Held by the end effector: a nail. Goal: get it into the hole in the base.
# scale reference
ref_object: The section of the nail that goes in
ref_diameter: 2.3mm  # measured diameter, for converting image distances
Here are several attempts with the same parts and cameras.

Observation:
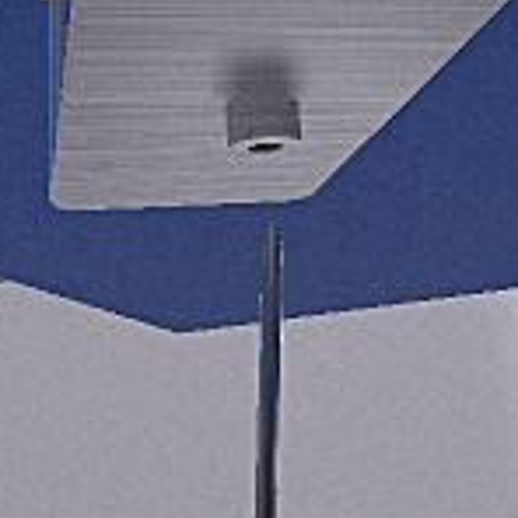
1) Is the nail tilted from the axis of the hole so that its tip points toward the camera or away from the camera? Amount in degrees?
Away, 2 degrees
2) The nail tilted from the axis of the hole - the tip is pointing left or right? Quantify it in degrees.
Right, 6 degrees
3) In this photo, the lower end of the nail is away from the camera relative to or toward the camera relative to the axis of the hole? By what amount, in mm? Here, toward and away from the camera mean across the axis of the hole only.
Away, 1.1 mm
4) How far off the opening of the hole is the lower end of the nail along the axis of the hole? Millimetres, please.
8.8 mm

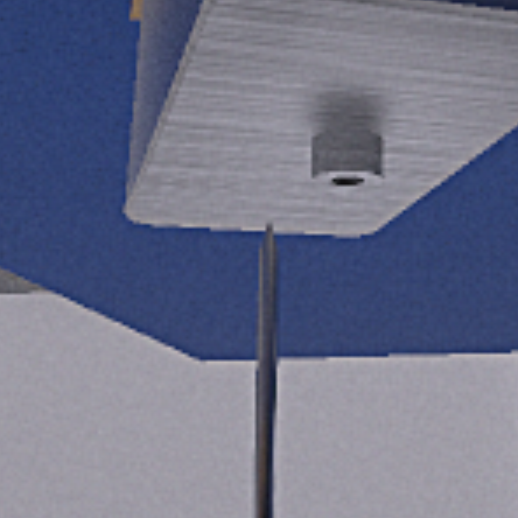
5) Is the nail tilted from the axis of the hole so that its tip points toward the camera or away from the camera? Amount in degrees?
Away, 1 degree
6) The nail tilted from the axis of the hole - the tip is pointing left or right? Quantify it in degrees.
0 degrees
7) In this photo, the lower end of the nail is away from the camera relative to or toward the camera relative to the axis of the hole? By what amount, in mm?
Toward, 3.2 mm
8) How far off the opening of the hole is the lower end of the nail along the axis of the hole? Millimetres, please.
6.0 mm
